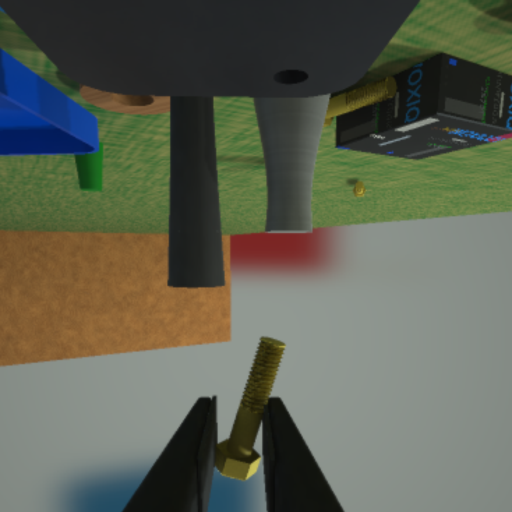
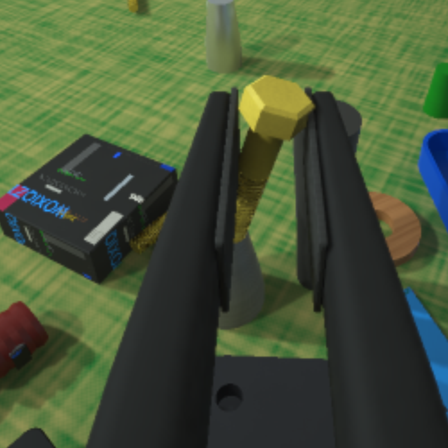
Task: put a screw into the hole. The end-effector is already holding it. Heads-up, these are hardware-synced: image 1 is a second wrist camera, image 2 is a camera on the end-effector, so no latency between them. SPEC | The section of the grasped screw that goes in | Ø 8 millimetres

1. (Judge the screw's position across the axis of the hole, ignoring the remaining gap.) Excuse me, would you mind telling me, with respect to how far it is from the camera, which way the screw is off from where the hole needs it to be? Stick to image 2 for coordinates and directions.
Too far from the camera
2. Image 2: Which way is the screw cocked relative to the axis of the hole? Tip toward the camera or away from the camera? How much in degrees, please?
3° away
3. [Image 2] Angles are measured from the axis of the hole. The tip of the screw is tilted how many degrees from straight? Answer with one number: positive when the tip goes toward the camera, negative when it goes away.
-3°
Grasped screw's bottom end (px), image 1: [273, 340]
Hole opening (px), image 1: [290, 77]
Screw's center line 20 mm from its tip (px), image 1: [253, 404]
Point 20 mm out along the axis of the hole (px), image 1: [289, 167]
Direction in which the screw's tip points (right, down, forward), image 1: [0.29, -0.94, -0.19]
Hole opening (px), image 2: [229, 397]
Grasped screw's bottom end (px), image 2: [230, 230]
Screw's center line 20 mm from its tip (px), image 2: [252, 171]
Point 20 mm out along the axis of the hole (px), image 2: [226, 361]
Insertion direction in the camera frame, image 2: [0.00, 0.81, 0.59]
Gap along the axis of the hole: 65 mm
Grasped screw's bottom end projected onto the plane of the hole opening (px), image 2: [239, 372]
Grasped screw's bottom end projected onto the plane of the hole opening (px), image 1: [276, 89]
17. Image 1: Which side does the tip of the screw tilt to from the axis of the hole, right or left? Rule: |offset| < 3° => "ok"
Right
